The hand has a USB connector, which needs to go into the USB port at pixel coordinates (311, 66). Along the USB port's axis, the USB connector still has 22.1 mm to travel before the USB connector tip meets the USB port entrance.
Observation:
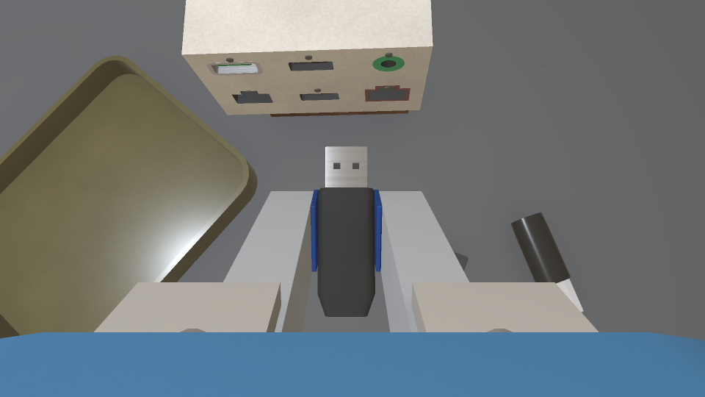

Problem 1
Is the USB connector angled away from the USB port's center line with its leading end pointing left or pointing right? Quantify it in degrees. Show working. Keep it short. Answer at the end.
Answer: Leading end at [346, 147]
30 mm back along its center line: [346, 253]
If it were straight, that would be at [346, 252]
The difference has a component of 0.3 px right
At about 3.62 px/mm, that's 0.3 / 3.62 = 0.1 mm
Its tail end leans asin(0.1 / 30) = 0° that way
=> 0 degrees

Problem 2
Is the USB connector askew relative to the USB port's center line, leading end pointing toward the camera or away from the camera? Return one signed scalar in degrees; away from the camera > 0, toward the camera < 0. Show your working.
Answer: If it were straight, the USB connector would be seen about 71° from end-on
It's seen about 78° from end-on
Its tail end leans 78 - 71 = 7° away from the camera, so its leading end points toward the camera
=> -7

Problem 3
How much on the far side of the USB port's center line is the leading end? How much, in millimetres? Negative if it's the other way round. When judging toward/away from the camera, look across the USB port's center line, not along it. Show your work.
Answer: Leading end at [346, 147], USB port at [311, 66]
Gap along the axis ≈ 22.1 mm
Pushed straight in, it lands at [346, 76]
Its miss has a component of 9.8 px away from the camera
Scale that way ≈ 1.62 px/mm
Offset = 9.8 / 1.62 = 6.0 mm
=> 6.0
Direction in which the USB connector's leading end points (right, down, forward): [0.00, -0.99, 0.11]
